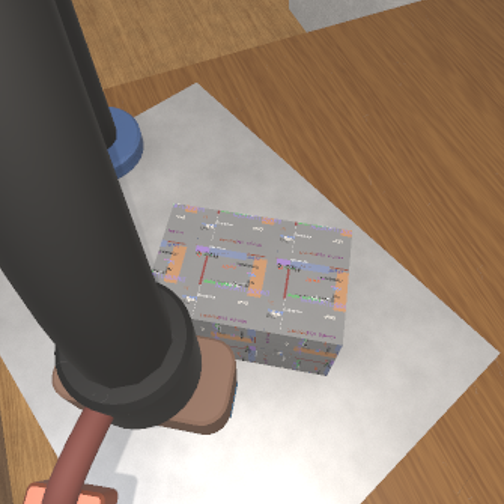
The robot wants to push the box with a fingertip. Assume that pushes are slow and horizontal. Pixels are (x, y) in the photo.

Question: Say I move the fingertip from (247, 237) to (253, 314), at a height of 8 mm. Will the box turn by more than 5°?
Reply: No.

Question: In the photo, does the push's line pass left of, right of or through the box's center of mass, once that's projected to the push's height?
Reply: Through it

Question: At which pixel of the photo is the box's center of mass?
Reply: (251, 290)

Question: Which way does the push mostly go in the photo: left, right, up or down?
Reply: down
